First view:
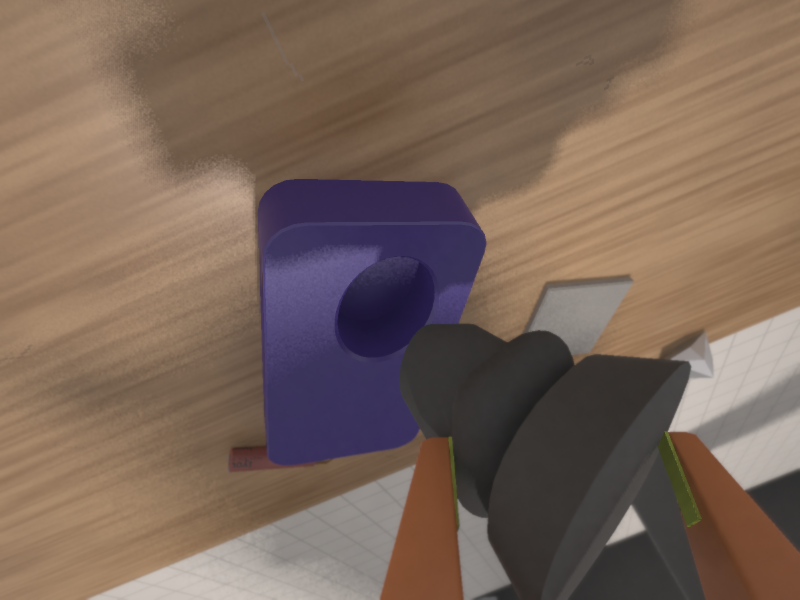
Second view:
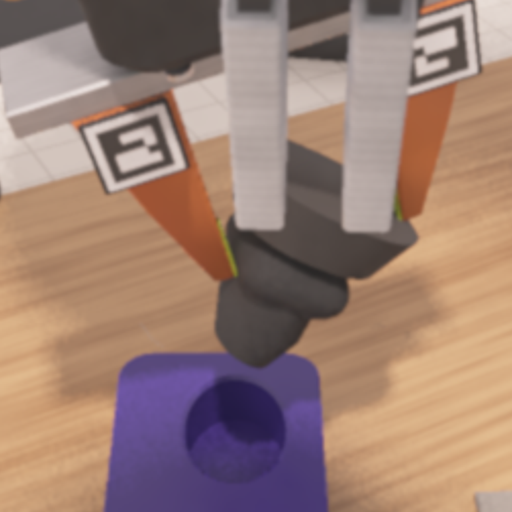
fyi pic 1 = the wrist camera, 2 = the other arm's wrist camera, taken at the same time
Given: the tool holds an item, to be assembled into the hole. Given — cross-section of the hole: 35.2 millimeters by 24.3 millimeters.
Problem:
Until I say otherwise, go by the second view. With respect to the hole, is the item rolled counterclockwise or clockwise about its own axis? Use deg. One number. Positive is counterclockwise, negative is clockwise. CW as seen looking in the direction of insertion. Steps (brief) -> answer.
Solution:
Across its leading end, its midline runs from [215, 333] to [268, 351]
Matched to the hole, that would run from [214, 331] to [268, 353]
So it's rolled about 8° counterclockwise
Answer: 8
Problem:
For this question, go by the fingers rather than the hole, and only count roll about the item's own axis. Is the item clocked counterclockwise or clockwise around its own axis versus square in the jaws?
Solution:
Counterclockwise
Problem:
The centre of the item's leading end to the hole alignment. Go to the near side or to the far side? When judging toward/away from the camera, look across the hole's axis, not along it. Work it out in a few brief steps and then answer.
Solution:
The second view: leading end at [242, 342], hole at [235, 426]
The first view: leading end at [423, 366], hole at [387, 314]
Let g be the gap along the axis, d the offset away from the second view's camera, and s the offset to the right in the second view
s ≈ 1.7 mm
In the second view it looks 19.3 mm out along the axis: 0.71 g + 0.7 d = 19.3
In the first view it looks 12.8 mm out along the axis: 0.75 g - 0.62 d + 0.24 s = 12.8
Solving: g = 21.4 mm, d = 5.9 mm
Answer: Near side
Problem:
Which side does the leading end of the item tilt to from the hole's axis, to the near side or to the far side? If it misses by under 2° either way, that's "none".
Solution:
Near side
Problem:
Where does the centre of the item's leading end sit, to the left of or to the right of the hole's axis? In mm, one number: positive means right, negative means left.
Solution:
1.7
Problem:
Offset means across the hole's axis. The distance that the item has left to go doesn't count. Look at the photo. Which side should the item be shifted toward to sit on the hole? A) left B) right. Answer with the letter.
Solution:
A
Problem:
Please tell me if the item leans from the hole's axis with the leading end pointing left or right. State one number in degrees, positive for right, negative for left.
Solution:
-26
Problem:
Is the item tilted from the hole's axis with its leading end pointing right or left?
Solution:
Left
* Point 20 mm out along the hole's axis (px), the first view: [409, 379]
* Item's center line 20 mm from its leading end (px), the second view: [281, 270]
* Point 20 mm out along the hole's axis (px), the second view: [234, 364]
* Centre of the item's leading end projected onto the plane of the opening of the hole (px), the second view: [242, 409]
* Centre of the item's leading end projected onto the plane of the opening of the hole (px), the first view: [397, 296]
